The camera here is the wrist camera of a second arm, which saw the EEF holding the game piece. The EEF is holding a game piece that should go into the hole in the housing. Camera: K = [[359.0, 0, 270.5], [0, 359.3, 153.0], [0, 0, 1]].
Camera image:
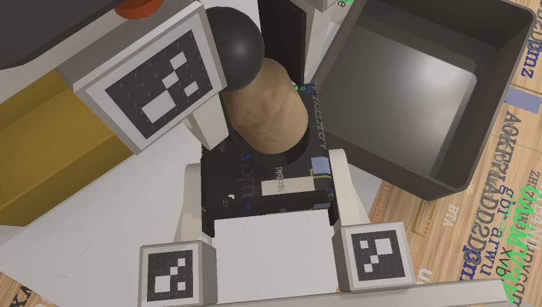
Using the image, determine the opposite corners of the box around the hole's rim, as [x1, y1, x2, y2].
[235, 100, 310, 168]
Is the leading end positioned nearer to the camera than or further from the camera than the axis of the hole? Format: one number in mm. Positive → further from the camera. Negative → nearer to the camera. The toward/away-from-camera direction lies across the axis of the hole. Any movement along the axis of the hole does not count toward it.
-1
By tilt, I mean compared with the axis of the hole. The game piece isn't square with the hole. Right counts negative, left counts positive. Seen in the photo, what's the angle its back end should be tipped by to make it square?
-17°
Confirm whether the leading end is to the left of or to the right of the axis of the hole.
Right
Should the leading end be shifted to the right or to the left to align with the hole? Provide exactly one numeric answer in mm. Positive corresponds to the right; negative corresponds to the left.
-1
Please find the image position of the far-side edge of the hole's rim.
(270, 101)
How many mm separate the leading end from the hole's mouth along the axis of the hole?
7 mm
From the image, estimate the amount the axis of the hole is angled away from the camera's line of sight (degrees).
27
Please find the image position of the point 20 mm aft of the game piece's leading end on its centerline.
(248, 84)
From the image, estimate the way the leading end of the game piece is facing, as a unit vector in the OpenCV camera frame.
[0.34, 0.38, 0.86]
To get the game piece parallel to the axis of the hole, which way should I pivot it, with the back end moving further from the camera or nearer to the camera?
Nearer
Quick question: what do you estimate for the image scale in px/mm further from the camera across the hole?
3.0
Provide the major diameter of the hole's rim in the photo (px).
75
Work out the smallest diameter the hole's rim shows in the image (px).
67
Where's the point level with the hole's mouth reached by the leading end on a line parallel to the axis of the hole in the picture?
(277, 134)
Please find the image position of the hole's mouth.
(272, 133)
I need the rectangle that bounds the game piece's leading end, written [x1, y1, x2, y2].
[247, 96, 306, 152]
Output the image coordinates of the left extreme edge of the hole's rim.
(235, 136)
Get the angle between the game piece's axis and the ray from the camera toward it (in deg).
34
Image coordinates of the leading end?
(276, 124)
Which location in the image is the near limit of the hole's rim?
(275, 167)
